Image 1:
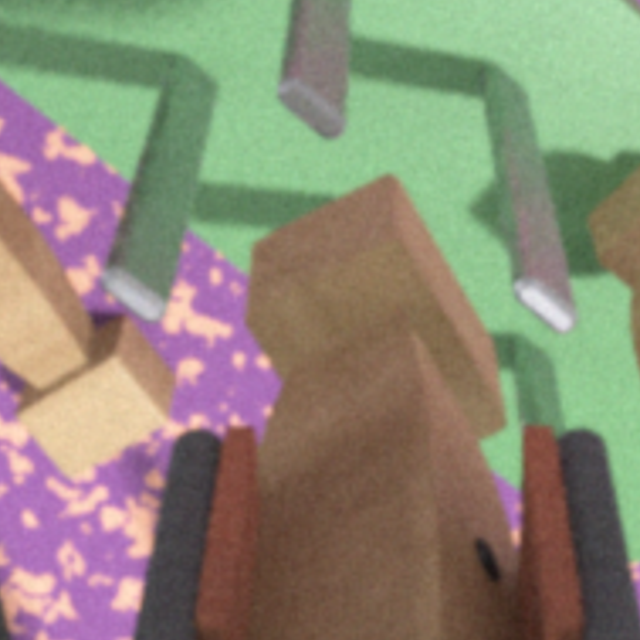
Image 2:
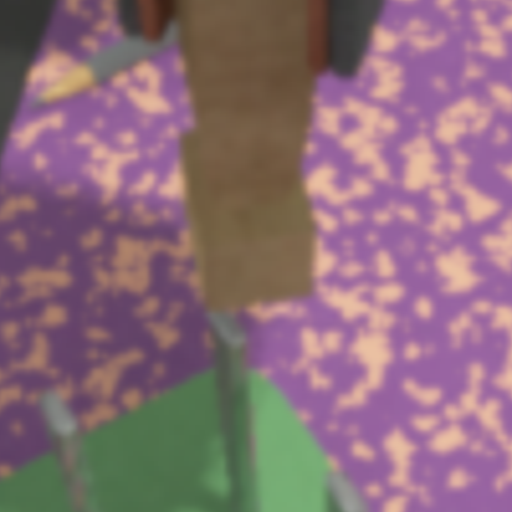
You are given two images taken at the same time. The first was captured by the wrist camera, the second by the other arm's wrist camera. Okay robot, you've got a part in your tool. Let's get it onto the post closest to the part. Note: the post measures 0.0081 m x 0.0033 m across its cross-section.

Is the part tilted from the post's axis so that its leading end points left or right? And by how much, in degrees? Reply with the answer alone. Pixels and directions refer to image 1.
1 degree left
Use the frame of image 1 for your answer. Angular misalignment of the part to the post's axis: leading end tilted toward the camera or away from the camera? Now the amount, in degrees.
2 degrees away
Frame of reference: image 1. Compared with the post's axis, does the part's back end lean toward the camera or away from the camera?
toward
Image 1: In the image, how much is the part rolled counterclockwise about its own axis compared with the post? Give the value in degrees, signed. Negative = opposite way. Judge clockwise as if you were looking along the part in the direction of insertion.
-19
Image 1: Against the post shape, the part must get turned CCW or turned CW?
CCW
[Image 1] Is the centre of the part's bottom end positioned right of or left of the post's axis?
right
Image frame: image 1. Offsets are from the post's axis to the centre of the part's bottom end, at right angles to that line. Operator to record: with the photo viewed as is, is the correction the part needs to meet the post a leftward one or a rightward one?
Leftward
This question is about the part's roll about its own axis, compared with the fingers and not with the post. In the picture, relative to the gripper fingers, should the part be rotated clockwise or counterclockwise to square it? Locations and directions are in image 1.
It should be rotated clockwise.
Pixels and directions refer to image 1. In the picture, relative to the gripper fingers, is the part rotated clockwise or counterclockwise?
It's rotated counterclockwise.
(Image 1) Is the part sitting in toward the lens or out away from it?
out
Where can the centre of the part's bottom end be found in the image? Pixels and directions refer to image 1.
(373, 295)
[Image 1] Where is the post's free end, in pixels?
(311, 112)
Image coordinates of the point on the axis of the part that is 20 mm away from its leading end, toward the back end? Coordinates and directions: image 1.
(379, 414)
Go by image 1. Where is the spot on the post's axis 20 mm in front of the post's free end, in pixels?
(304, 195)
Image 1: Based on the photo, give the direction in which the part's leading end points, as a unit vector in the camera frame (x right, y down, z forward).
[-0.03, -0.36, 0.93]
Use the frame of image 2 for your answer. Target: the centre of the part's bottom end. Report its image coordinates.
(247, 247)
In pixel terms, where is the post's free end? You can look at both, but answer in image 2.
(226, 321)
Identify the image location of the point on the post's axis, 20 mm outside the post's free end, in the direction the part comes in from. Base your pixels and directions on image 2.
(219, 238)
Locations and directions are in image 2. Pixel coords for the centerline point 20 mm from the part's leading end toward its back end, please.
(245, 144)
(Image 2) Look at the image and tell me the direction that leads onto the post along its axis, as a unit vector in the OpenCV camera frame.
[-0.02, 0.50, 0.86]
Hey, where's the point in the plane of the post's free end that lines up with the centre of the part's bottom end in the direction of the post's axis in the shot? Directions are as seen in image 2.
(255, 363)
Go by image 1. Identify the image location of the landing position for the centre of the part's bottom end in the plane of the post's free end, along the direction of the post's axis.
(373, 165)
